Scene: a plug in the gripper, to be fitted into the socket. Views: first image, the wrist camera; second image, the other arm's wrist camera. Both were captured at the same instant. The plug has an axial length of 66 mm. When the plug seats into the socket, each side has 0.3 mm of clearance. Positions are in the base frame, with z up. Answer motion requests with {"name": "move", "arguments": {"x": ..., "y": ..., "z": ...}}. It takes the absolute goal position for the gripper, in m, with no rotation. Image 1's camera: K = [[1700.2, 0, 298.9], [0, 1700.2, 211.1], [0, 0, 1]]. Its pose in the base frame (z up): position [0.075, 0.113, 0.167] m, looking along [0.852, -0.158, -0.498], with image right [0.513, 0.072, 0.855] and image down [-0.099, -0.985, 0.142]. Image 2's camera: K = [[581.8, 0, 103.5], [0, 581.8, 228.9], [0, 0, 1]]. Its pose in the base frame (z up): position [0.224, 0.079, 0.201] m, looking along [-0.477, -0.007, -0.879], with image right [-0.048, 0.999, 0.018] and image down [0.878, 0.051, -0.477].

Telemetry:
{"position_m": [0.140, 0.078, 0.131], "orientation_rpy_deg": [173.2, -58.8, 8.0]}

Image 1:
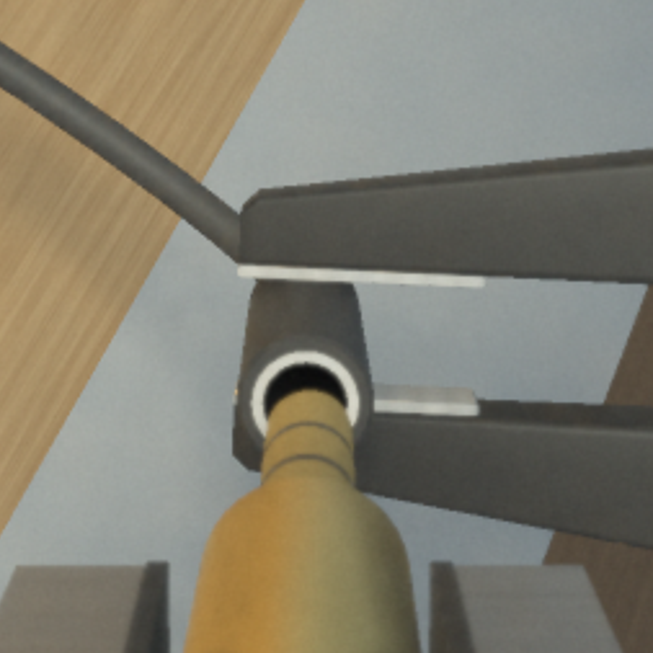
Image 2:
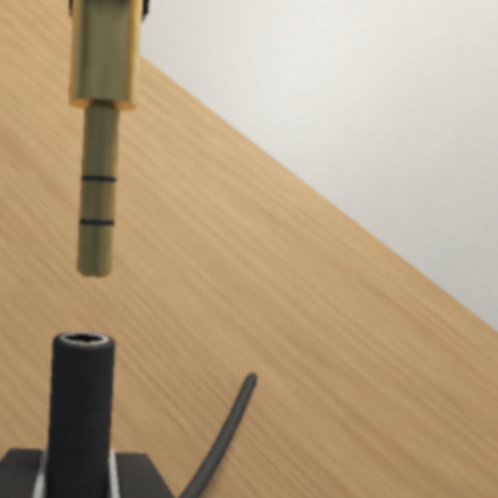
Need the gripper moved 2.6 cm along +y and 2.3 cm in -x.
{"name": "move", "arguments": {"x": 0.117, "y": 0.104, "z": 0.131}}
